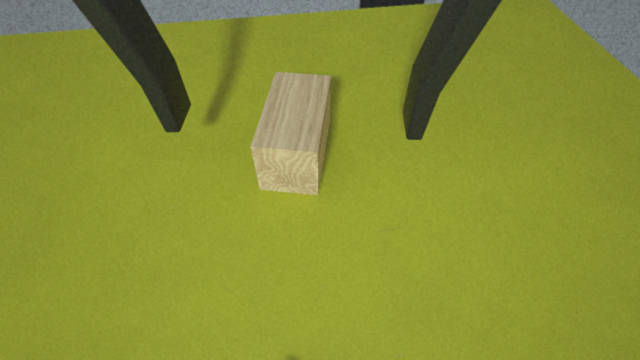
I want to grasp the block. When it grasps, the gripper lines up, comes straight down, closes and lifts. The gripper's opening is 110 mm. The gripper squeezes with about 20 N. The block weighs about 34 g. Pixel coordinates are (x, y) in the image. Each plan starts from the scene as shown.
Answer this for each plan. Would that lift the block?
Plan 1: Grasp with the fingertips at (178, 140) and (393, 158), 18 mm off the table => Yes.
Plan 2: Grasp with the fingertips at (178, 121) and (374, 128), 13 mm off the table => Yes.
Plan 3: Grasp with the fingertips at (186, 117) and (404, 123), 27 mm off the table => Yes.
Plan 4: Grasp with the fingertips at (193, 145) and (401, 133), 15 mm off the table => Yes.
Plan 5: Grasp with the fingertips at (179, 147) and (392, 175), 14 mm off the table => Yes.
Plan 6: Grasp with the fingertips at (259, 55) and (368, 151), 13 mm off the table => No.
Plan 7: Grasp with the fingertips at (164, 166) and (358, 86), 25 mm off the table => Yes.
